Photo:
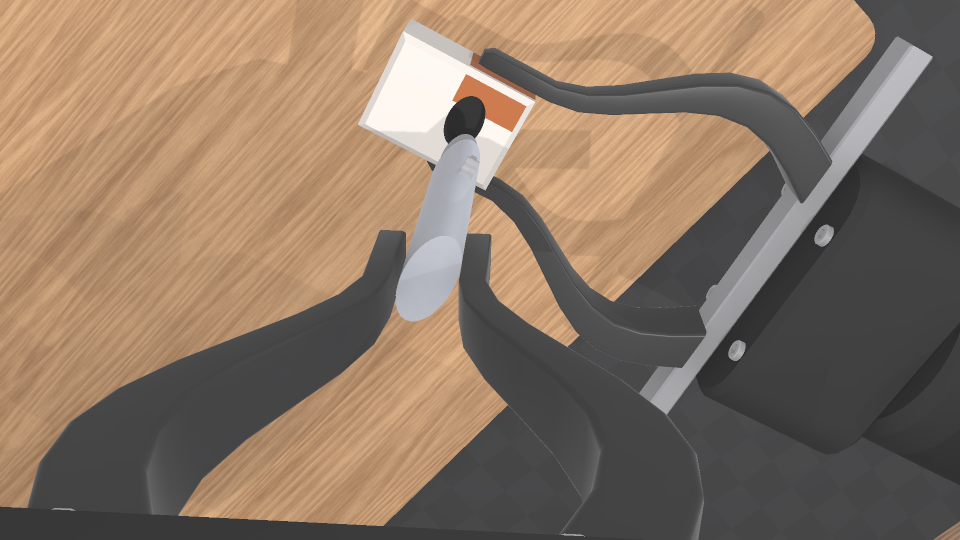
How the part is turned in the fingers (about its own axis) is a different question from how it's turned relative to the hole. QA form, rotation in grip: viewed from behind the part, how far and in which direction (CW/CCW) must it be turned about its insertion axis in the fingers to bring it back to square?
27° CCW
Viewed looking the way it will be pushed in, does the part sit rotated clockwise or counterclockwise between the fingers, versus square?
clockwise
